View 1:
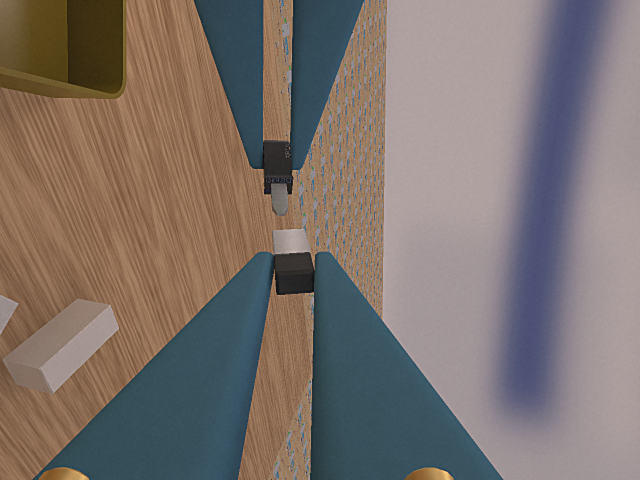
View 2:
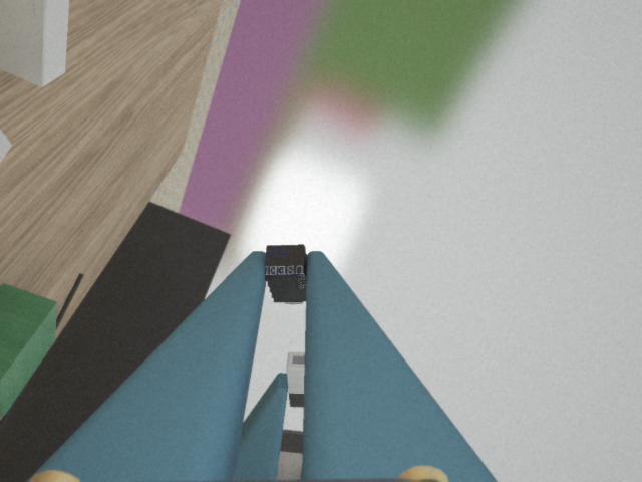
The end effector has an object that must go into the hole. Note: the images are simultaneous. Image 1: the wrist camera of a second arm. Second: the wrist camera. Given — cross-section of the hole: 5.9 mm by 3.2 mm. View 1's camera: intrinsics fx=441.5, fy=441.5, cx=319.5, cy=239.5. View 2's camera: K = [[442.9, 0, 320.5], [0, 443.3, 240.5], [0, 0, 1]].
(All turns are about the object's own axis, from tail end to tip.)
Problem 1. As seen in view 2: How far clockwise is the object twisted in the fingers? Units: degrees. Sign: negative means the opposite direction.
-1
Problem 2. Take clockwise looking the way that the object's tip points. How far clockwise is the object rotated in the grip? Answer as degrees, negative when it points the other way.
-1
